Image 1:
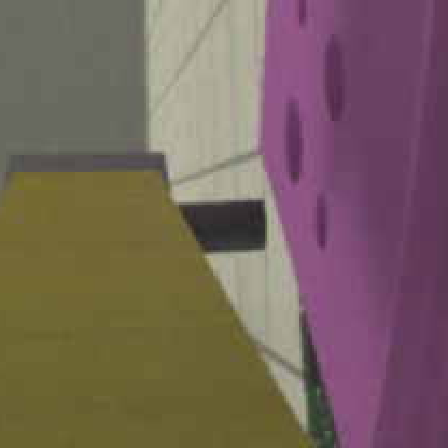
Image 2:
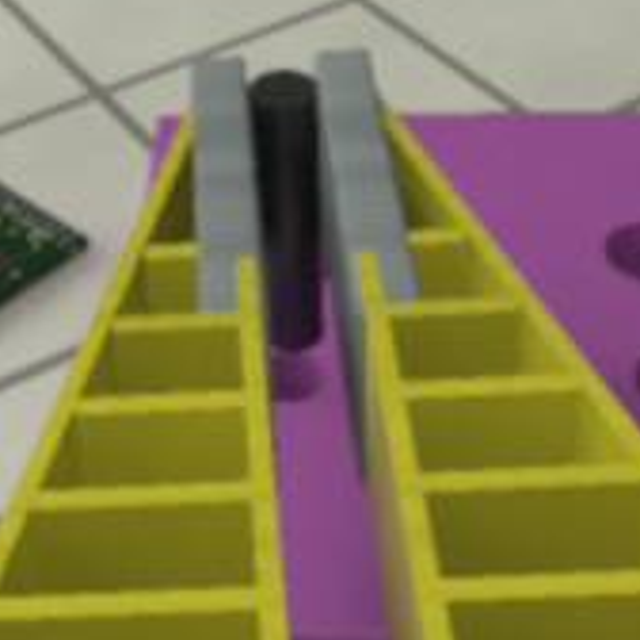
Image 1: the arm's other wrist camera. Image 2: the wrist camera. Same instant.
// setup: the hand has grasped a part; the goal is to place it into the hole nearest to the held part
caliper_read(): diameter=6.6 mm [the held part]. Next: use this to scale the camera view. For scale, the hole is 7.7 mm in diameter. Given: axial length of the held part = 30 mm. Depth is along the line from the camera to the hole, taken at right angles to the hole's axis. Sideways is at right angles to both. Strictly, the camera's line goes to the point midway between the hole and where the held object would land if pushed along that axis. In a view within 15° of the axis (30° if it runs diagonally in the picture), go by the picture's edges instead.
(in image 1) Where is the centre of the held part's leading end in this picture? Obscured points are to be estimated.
(263,224)
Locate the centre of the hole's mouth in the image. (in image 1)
(321,220)
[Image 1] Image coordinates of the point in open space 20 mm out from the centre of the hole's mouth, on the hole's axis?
(159,230)
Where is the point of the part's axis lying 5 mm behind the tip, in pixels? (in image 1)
(222,227)
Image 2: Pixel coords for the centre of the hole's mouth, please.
(289,377)
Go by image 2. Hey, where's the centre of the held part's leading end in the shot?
(292,330)
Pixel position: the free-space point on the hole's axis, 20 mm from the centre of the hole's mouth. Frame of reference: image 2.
(282,230)
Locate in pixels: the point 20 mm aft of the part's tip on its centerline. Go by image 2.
(286,175)
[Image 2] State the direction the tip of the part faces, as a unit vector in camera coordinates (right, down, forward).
[0.09, 0.86, 0.50]
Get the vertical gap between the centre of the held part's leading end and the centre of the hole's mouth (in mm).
7.4
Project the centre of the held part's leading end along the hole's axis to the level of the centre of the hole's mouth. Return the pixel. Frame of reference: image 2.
(295,382)
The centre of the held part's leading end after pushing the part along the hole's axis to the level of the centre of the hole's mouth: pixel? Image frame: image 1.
(322,220)
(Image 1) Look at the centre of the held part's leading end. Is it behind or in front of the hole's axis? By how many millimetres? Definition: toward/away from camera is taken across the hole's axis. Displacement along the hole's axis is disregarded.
1.1 mm in front
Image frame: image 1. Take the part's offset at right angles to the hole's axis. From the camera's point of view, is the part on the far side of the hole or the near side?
The near side
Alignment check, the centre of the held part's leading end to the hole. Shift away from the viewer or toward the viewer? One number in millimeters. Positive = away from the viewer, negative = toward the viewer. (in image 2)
0.9
